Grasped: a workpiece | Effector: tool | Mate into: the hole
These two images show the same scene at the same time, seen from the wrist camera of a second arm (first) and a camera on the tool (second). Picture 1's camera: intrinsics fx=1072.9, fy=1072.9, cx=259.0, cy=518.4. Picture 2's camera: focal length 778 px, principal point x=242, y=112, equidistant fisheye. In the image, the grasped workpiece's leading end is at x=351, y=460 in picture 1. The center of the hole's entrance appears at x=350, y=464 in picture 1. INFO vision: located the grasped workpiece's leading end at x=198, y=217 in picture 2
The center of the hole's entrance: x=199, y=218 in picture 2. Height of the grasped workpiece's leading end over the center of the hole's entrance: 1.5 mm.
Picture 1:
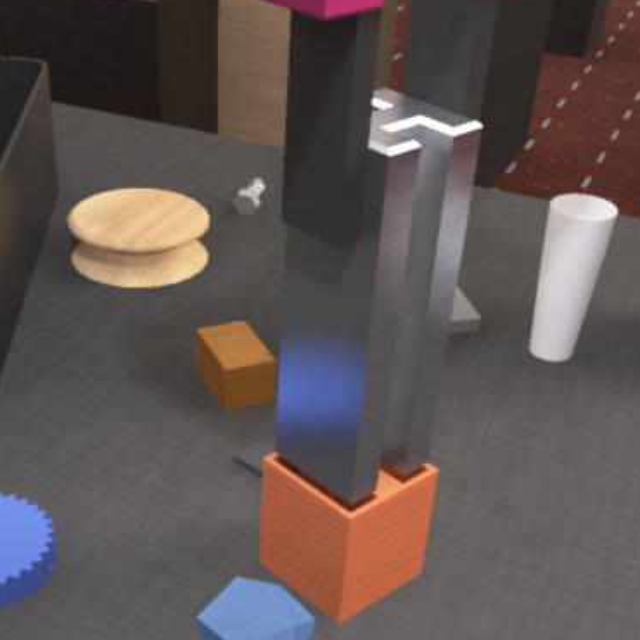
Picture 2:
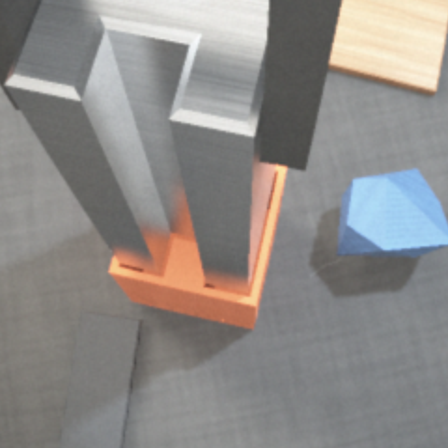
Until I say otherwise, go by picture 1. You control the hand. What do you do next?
It's lined up and straight, so slide it straight in.

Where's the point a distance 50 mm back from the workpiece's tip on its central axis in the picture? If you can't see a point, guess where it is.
x=365, y=318

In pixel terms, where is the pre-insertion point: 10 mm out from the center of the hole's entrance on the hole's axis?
x=353, y=438

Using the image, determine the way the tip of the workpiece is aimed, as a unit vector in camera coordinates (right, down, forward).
[-0.03, 0.77, 0.63]

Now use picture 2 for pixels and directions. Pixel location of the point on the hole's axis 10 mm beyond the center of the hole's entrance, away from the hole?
x=197, y=207

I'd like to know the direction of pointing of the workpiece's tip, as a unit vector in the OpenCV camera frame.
[0.00, 0.41, 0.91]

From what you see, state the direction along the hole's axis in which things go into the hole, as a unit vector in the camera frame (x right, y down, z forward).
[0.00, 0.41, 0.91]

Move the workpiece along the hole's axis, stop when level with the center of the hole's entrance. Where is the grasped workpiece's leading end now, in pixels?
x=199, y=219

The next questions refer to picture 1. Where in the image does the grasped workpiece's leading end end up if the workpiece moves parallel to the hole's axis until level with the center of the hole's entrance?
x=350, y=463
